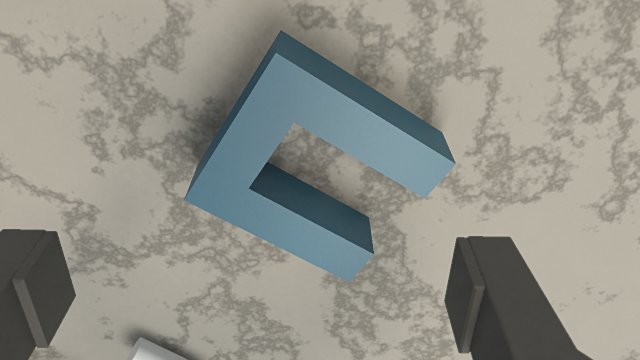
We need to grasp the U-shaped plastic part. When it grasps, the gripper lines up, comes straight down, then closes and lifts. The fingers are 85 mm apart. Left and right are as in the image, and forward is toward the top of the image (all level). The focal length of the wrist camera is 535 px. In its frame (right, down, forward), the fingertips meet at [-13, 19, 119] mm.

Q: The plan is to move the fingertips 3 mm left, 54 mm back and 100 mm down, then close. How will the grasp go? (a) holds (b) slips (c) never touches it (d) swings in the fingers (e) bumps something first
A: a
